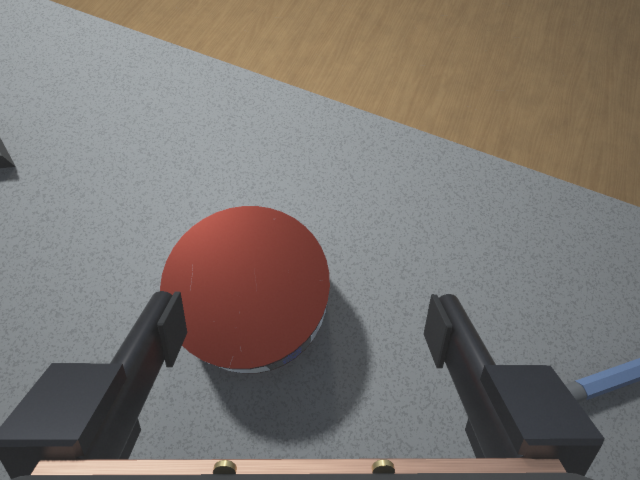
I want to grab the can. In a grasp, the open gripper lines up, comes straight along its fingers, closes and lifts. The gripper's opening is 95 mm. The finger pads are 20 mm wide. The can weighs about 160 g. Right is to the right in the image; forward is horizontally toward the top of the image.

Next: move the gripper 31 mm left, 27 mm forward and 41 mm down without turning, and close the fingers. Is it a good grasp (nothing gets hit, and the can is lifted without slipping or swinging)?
Yes.

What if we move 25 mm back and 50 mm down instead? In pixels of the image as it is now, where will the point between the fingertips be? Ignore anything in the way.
(305, 386)

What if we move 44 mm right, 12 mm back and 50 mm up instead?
(474, 320)
